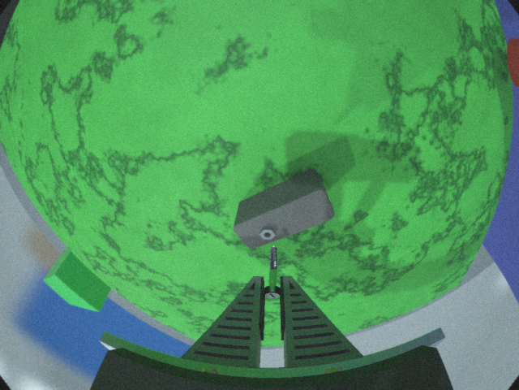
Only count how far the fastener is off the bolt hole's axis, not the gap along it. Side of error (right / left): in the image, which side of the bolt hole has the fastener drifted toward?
Right

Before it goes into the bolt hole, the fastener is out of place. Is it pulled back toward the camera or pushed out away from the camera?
Pulled back

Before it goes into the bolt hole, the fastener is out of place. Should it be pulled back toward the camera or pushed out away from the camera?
Pushed out

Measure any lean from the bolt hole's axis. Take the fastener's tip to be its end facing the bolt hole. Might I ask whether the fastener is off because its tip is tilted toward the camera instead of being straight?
Yes
